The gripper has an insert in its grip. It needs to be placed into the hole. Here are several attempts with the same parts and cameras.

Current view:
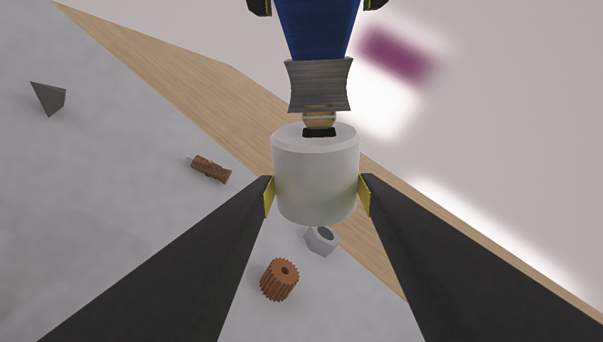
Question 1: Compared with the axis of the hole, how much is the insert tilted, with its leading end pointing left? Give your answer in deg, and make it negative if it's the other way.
0
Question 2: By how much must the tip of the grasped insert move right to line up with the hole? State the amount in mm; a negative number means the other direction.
0.0
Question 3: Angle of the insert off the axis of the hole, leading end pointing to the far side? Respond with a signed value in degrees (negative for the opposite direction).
0
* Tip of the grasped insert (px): x=318, y=125
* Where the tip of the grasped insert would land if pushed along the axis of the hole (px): x=319, y=131

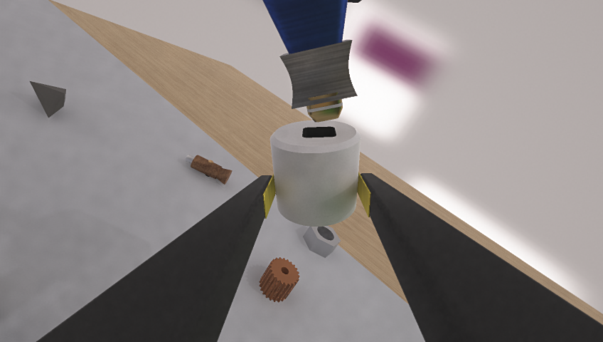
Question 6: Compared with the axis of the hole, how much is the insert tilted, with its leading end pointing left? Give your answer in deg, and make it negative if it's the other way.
-9
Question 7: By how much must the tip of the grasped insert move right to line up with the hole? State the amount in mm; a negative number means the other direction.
-3.4
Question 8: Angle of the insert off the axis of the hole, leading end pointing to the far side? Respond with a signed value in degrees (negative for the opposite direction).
+1
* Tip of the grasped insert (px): x=326, y=117
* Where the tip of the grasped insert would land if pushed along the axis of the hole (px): x=326, y=133

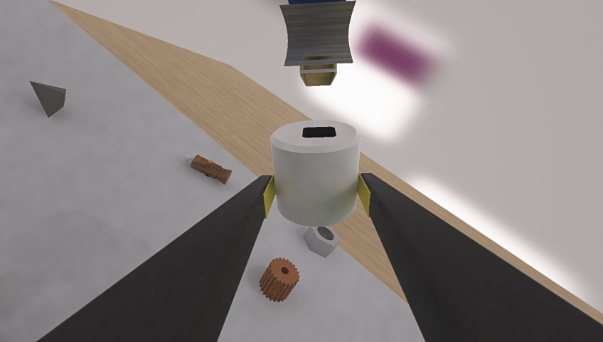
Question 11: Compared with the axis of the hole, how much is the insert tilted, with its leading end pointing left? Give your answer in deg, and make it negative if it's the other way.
0
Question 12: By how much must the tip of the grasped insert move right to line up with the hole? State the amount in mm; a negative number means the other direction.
0.0
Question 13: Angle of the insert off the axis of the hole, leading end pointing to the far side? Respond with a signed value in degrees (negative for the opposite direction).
0
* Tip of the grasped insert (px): x=318, y=84
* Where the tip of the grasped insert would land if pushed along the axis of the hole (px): x=319, y=131

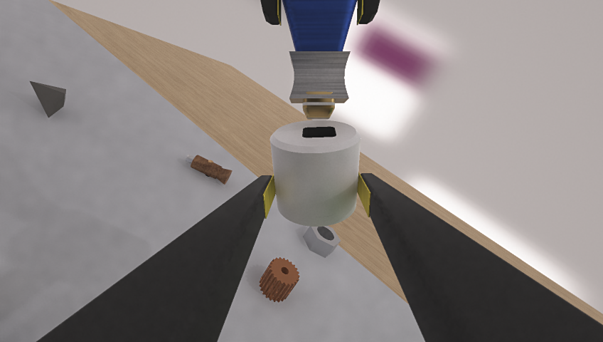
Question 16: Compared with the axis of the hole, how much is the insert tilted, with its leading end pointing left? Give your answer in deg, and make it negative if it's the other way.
+2
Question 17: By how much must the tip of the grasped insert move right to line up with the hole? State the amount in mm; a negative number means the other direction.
+0.3
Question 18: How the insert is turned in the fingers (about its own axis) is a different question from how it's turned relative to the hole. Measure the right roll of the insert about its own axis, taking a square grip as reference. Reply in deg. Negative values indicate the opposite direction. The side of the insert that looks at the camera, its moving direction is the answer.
0
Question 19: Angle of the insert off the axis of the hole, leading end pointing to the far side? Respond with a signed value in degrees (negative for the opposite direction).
-20
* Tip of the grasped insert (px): x=318, y=118
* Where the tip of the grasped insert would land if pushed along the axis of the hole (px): x=318, y=127

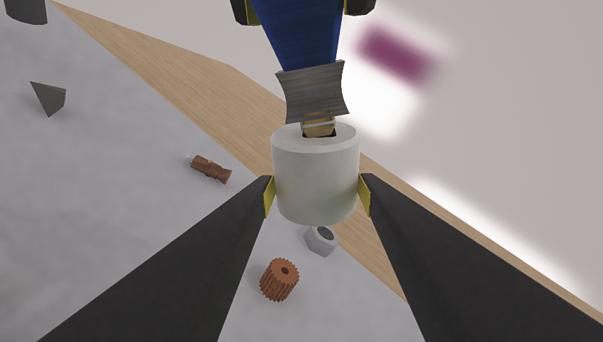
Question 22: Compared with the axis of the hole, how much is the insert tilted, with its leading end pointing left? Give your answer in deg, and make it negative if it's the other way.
-7
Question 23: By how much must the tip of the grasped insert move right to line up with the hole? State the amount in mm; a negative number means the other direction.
-0.2
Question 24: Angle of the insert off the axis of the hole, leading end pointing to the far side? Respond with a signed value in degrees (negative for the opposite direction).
-1
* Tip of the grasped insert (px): x=319, y=132
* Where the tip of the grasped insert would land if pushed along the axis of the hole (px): x=319, y=134

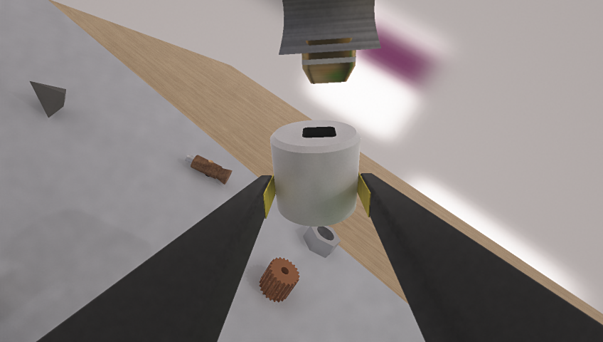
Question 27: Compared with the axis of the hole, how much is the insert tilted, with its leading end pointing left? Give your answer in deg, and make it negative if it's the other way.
-1
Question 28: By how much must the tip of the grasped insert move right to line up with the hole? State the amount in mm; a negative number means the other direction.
-3.6
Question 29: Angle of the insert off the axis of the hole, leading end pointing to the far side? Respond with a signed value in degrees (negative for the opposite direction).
0
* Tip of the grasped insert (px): x=328, y=80
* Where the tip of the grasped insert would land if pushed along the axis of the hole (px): x=327, y=159

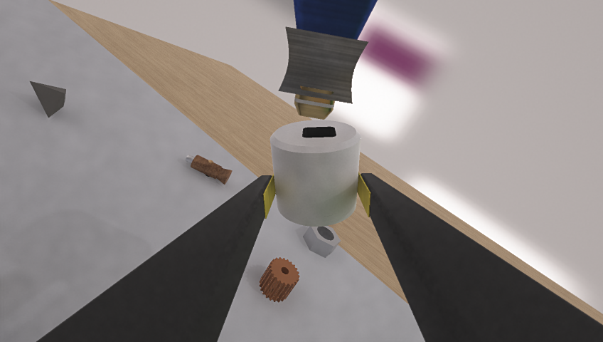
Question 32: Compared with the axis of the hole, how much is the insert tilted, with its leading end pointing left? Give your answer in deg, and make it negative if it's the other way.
+12
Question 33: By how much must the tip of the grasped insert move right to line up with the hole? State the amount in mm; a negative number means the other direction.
+2.9
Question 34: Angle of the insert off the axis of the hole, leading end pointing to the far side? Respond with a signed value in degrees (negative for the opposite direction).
+2
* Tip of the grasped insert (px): x=312, y=113
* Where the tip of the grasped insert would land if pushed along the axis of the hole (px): x=312, y=142

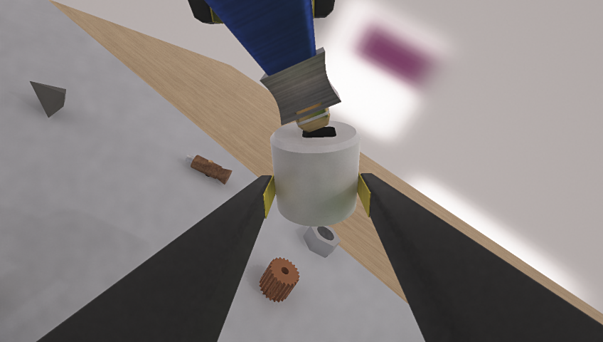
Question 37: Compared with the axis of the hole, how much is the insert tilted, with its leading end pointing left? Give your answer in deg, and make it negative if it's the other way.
-20
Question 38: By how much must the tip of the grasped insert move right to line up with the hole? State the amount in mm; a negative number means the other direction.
+0.8
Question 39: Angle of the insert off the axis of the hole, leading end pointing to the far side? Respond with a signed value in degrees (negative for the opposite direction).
+5
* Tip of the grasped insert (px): x=317, y=124
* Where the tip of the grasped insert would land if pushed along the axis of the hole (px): x=317, y=132
